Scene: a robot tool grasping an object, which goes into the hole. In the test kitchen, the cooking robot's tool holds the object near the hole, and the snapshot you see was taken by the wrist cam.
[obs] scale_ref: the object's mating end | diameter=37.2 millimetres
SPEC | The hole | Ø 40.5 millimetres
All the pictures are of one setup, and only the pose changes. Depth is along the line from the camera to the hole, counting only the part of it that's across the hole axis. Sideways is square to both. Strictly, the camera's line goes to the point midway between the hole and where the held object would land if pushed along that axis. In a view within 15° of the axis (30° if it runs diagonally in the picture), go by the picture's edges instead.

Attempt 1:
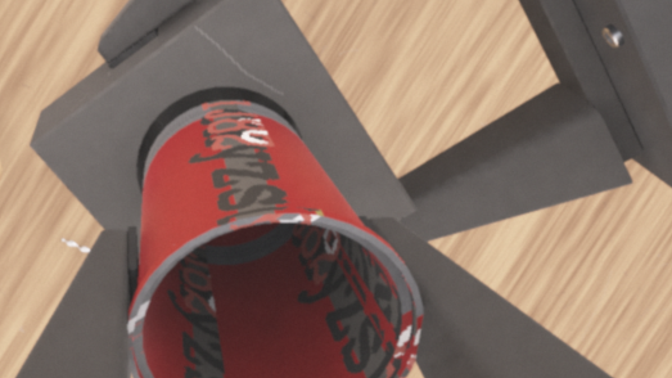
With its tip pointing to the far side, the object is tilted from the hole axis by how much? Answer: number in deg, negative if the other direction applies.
0

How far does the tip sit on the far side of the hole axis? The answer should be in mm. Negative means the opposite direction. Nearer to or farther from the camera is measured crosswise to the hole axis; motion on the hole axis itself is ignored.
-1.3

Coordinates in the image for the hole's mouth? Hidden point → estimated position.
(220, 167)

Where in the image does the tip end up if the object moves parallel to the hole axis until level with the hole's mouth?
(220, 162)

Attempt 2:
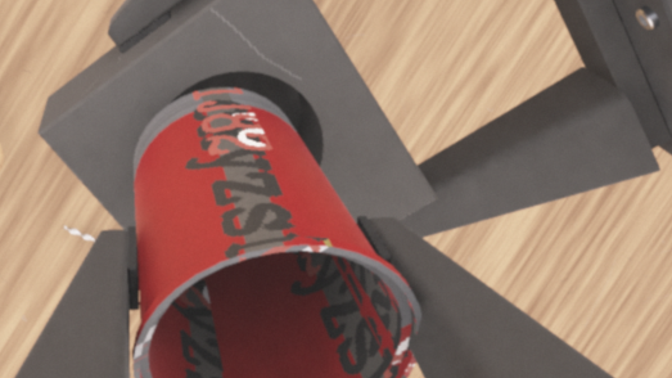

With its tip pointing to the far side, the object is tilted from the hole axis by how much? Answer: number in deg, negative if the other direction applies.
-7

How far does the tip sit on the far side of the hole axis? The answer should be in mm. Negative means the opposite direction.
-2.2

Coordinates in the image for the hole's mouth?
(235, 155)

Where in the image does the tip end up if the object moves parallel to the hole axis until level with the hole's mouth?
(212, 154)

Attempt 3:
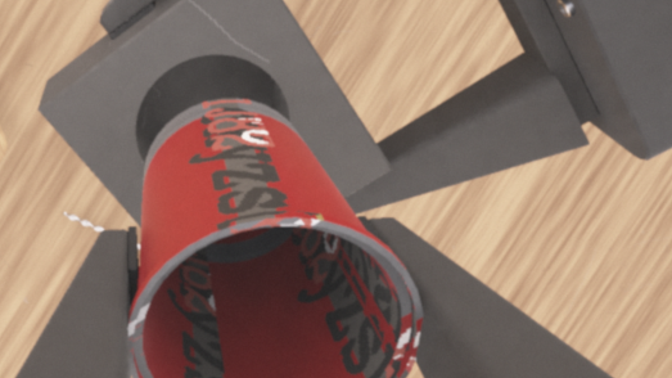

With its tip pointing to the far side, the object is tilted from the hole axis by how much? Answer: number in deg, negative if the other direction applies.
0

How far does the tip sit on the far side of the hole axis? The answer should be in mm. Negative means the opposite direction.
0.0

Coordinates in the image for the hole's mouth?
(212, 130)

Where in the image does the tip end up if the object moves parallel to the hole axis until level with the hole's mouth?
(212, 130)

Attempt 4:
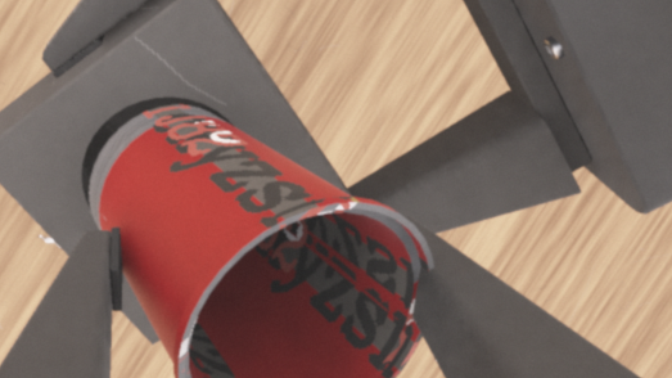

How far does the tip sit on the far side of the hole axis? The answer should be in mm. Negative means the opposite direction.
-2.4

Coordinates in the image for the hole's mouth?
(166, 177)

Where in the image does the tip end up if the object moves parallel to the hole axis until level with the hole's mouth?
(165, 168)

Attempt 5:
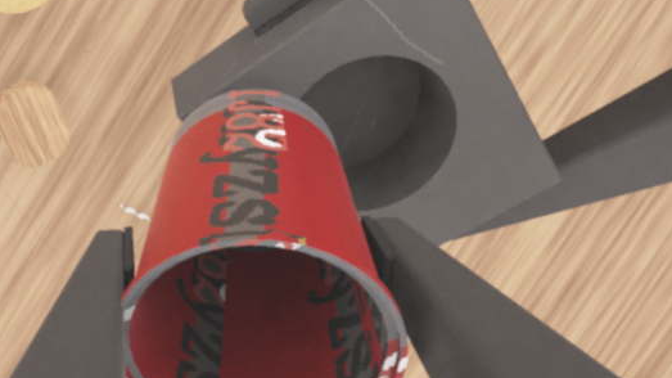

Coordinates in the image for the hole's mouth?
(369, 138)

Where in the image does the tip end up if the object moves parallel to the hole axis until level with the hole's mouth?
(244, 144)

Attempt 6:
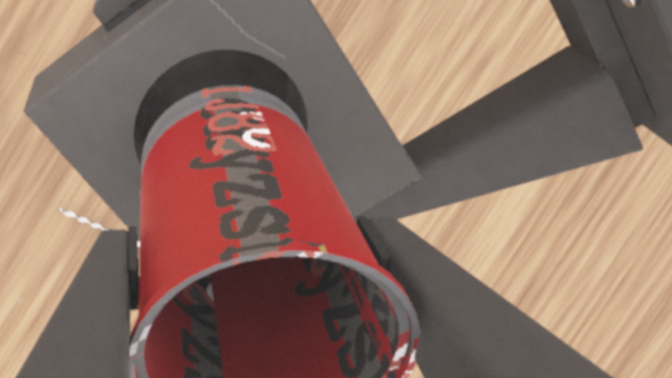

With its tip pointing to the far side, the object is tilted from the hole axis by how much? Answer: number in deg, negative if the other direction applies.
-6

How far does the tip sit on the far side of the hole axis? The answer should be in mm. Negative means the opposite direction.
2.7

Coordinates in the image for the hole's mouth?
(220, 134)

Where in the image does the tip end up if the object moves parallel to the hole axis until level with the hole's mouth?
(219, 145)

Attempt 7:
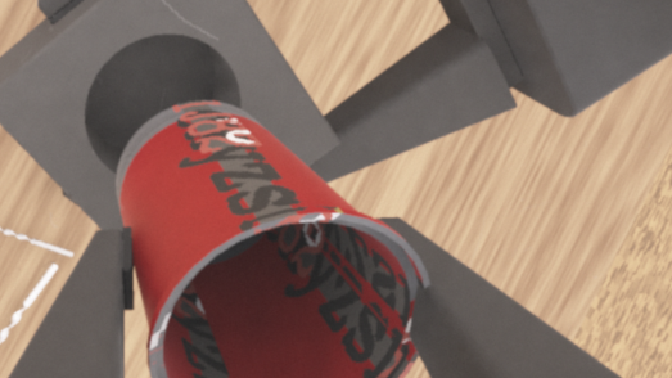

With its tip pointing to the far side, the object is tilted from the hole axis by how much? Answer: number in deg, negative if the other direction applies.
0

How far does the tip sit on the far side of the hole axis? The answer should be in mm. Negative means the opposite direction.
7.3

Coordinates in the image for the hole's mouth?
(163, 113)

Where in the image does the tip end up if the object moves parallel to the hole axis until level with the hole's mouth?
(172, 138)
